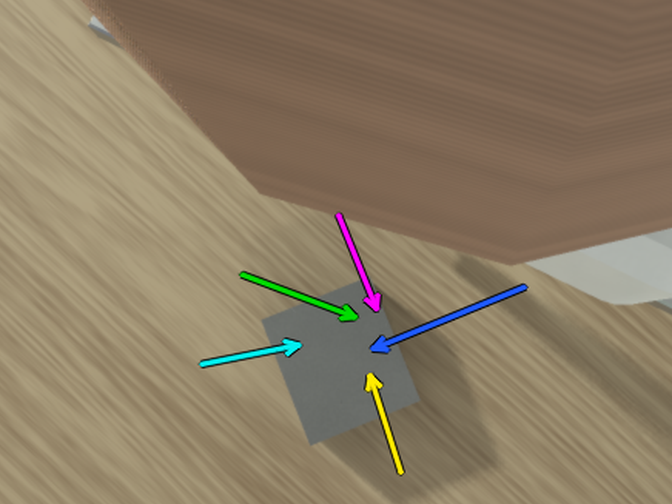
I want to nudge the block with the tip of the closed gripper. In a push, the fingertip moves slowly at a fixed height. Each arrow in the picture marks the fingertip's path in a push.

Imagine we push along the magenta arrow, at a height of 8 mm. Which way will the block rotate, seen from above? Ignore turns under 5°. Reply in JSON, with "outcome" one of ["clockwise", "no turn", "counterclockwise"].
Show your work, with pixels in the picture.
The push goes from [338, 215] to [376, 308].
In the picture, it goes mostly down.
The center of mass is at [341, 359].
The push's line passes right of the center of mass.
Pushing down, right of the center of mass, turns it clockwise.
Answer: {"outcome": "clockwise"}
